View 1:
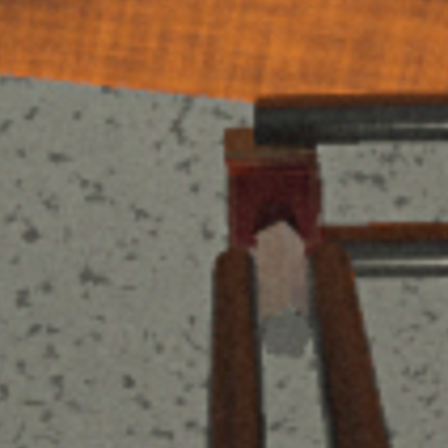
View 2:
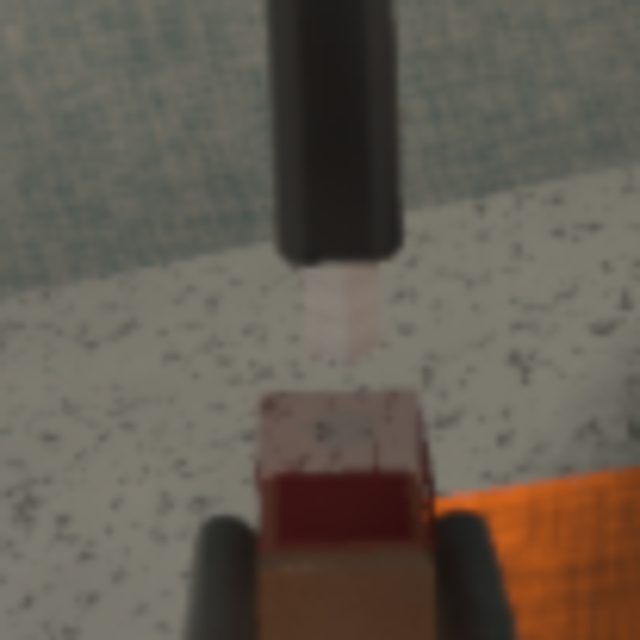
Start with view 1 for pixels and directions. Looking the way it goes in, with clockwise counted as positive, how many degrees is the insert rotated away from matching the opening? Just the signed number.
-25
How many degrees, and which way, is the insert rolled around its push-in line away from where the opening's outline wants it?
25° counterclockwise.
